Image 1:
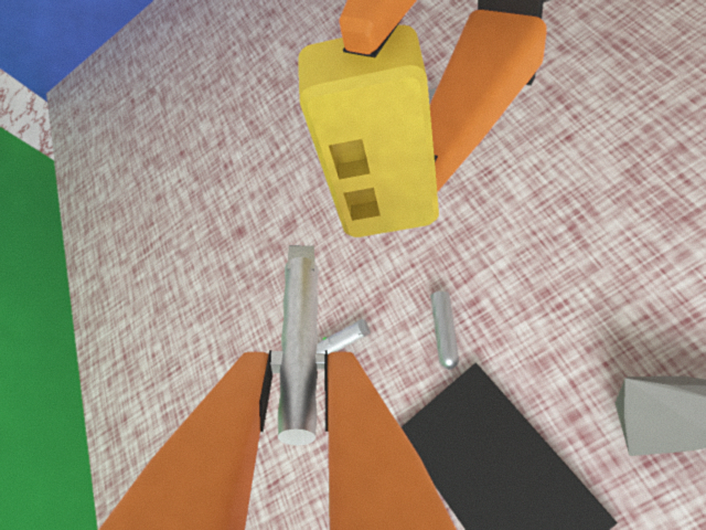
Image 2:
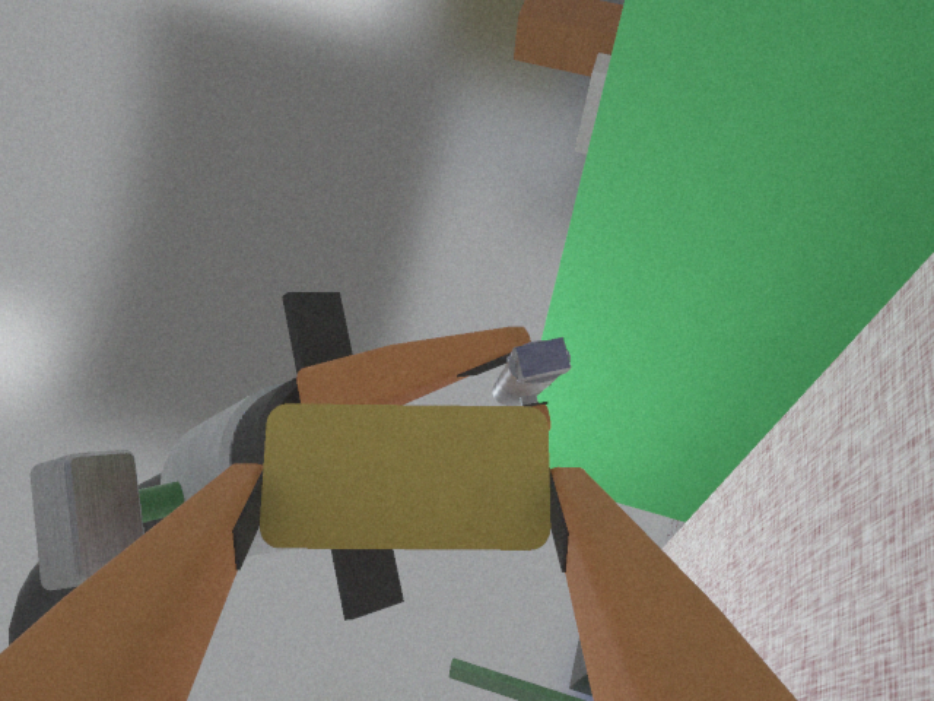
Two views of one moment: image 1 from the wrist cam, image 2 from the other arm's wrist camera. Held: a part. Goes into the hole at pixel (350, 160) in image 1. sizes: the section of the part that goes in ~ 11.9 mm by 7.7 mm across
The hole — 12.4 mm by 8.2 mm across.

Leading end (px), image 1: [302, 256]
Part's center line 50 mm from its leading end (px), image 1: [297, 417]
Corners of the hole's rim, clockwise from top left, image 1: [328, 145], [362, 138], [370, 173], [339, 179]
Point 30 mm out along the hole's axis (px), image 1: [359, 260]
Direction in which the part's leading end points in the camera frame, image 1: [-0.02, -0.84, 0.54]
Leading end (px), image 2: [543, 357]
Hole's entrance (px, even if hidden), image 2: [384, 450]
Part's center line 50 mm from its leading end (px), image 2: [517, 387]
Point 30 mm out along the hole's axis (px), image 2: [392, 462]
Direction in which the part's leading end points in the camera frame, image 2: [0.04, -0.18, -0.98]
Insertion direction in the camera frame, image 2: [0.02, -0.22, -0.97]
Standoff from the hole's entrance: 0.9 mm
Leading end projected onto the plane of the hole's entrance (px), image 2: [543, 356]
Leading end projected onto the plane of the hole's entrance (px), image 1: [302, 253]
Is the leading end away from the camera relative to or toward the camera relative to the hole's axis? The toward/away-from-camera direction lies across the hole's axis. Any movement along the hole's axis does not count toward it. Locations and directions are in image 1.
Away
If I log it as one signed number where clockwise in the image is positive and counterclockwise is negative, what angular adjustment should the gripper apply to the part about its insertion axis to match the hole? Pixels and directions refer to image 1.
-13°
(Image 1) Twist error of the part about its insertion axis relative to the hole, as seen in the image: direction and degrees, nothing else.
clockwise 13°
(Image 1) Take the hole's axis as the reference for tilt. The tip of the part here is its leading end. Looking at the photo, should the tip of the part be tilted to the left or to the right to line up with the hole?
To the left.
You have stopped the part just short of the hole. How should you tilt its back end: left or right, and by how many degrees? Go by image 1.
Right, 3°
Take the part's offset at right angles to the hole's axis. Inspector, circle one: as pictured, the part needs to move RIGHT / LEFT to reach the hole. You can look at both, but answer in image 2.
Left
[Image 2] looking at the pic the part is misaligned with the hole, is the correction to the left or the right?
to the left
